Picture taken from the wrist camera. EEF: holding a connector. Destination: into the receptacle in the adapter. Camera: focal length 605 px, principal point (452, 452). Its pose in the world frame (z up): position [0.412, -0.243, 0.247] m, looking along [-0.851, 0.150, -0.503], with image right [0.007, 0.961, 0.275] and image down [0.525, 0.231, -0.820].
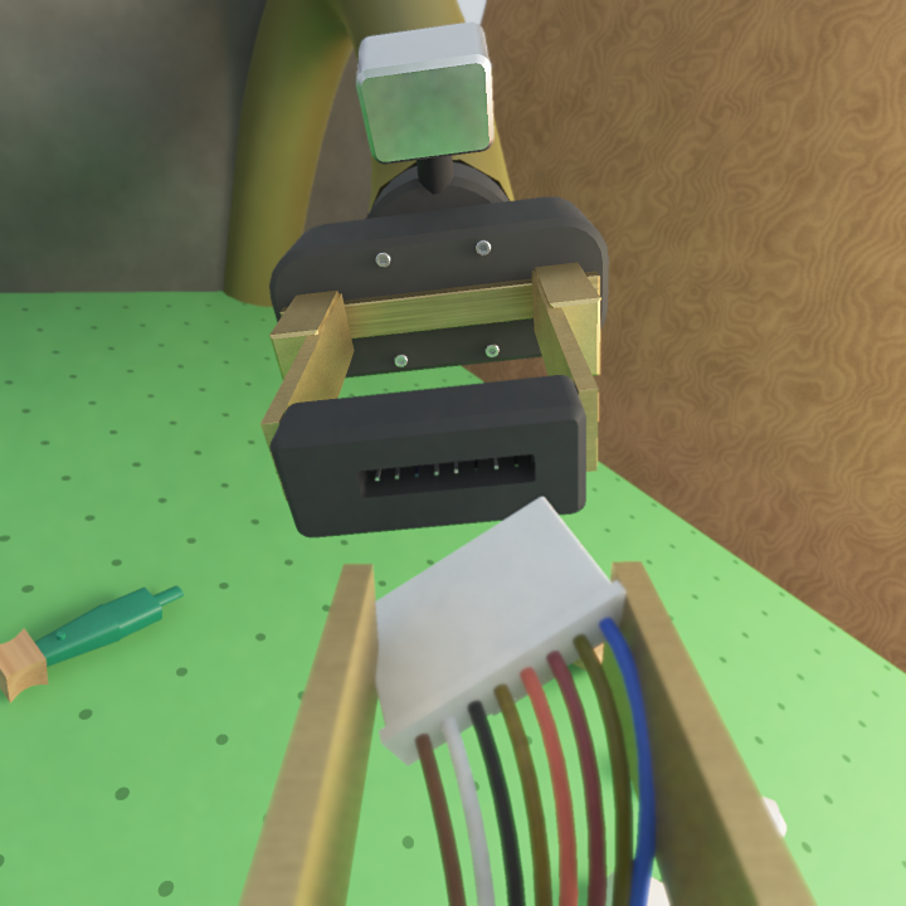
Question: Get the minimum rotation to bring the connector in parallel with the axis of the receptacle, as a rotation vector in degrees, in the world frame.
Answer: [0, 8, -15]
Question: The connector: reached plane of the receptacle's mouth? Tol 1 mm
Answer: no
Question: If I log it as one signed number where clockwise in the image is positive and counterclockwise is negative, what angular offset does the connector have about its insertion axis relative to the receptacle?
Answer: -21°
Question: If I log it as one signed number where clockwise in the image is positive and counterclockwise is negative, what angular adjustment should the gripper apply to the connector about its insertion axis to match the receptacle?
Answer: 21°
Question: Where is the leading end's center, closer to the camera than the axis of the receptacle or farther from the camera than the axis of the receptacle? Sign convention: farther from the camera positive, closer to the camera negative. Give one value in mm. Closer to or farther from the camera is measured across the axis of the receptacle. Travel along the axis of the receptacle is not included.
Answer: -0.1
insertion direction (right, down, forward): [0.00, -0.54, 0.84]
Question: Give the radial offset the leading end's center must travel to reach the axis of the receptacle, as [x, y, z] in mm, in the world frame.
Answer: [0.0, -2.2, -0.7]
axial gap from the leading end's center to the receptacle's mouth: 26.6 mm
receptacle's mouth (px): (446, 476)
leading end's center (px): (458, 565)
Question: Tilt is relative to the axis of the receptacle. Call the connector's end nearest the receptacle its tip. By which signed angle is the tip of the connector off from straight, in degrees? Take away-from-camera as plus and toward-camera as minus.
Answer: +3°
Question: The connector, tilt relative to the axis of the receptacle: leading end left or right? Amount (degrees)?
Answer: 17 degrees left
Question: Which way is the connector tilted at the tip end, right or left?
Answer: Left
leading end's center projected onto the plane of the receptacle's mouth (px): (457, 476)
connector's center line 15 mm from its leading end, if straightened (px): (459, 635)
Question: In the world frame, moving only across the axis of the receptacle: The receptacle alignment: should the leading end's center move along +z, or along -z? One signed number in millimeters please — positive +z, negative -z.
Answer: -0.7
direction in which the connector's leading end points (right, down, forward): [-0.29, -0.47, 0.84]
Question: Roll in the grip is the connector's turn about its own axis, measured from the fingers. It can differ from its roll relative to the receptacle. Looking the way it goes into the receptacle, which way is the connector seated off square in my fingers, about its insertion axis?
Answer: Counterclockwise
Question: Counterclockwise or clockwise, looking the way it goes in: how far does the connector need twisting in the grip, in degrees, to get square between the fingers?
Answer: clockwise, 27 degrees
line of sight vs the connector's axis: 43 degrees
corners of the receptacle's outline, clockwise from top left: (355, 471), (534, 453), (536, 481), (362, 498)
